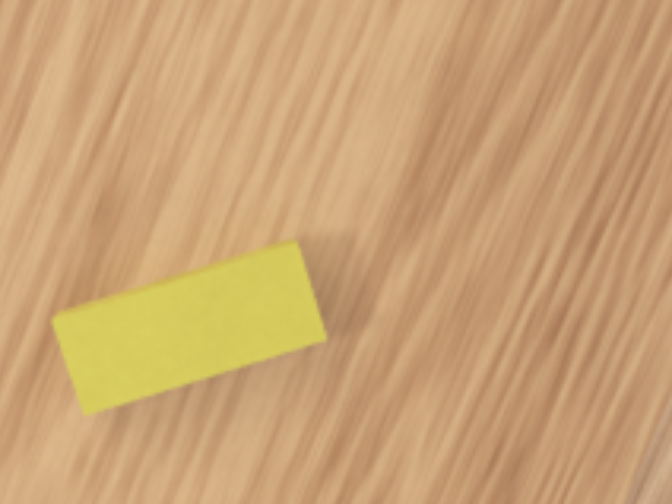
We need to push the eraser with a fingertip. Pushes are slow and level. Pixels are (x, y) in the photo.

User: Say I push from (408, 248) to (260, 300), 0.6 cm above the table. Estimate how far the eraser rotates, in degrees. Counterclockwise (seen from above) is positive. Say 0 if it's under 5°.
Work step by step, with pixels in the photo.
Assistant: In the photo, it goes mostly left.
The center of mass is at (190, 325).
The push's line passes through the center of mass.
Pushing left, through the center of mass, slides it with almost no turn.
Answer: 0
